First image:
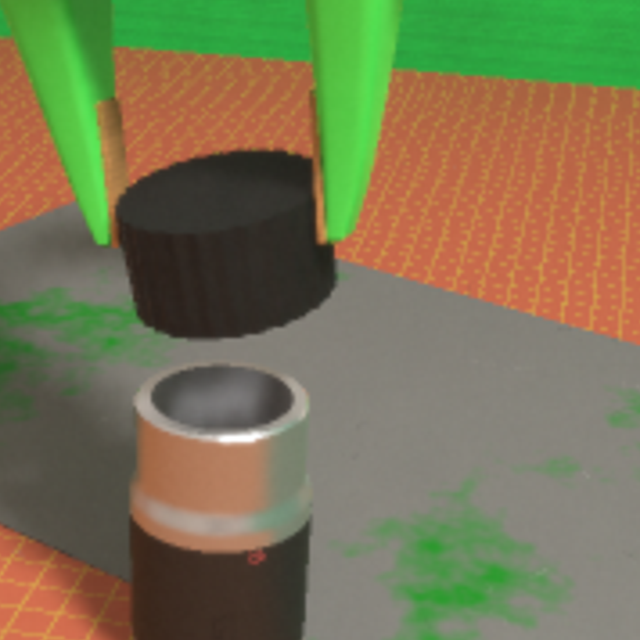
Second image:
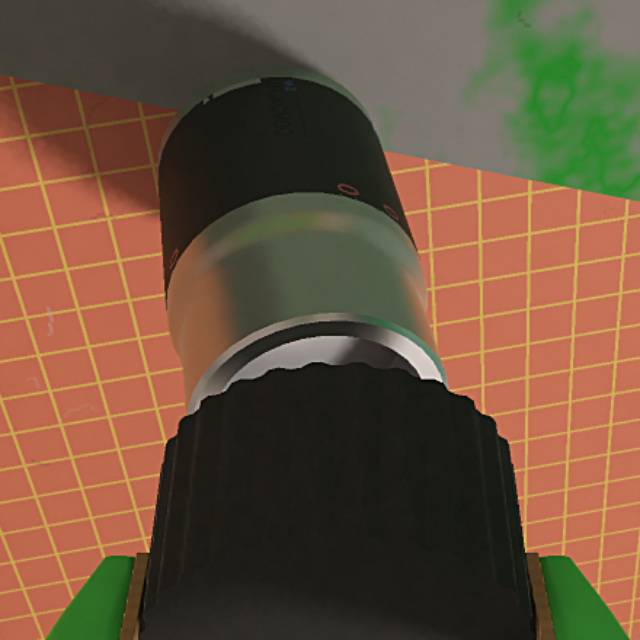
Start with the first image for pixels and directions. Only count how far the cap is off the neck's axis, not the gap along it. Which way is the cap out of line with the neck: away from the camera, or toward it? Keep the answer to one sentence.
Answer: It is out of line away from the camera.

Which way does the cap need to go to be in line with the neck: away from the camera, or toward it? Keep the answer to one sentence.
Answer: It needs to go toward the camera.

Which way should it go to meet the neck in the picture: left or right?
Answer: Left

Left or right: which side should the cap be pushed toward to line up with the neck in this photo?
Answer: left

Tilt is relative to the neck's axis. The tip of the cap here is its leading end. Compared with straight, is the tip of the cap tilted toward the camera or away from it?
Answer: The tip is tilted 2° away from the camera.

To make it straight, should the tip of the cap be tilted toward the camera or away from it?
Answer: The tip should be tilted 2° toward the camera.

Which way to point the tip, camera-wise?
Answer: Toward the camera.

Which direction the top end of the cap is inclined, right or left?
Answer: It is inclined to the left.

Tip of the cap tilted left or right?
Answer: Right
